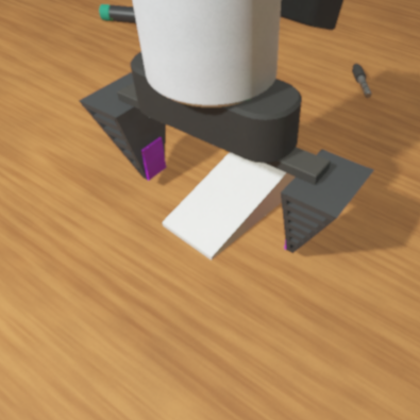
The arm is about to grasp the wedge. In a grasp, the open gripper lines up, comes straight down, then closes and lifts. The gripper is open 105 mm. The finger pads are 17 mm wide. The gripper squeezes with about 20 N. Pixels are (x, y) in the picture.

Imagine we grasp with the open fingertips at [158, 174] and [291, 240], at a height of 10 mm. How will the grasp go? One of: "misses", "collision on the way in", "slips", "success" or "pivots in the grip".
success
